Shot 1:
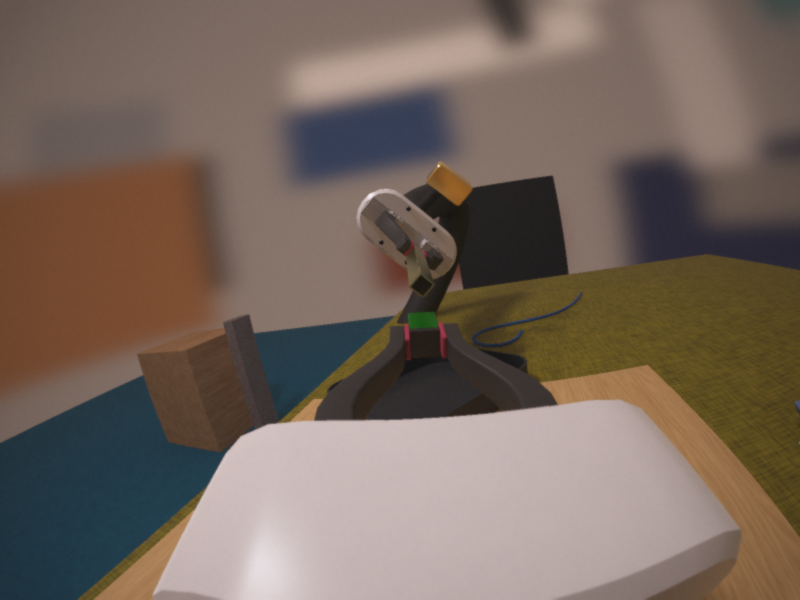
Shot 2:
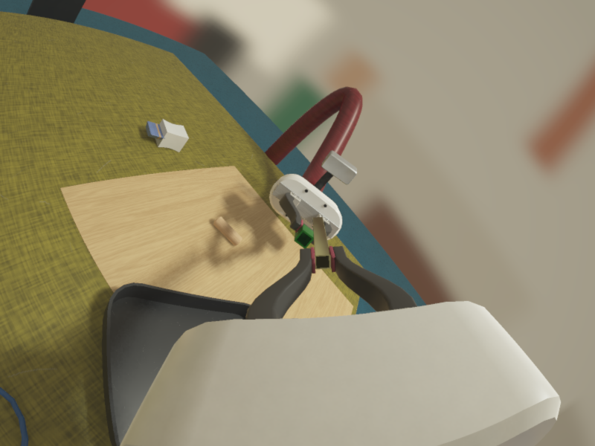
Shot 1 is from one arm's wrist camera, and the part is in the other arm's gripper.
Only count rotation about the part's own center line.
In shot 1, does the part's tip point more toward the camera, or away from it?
toward
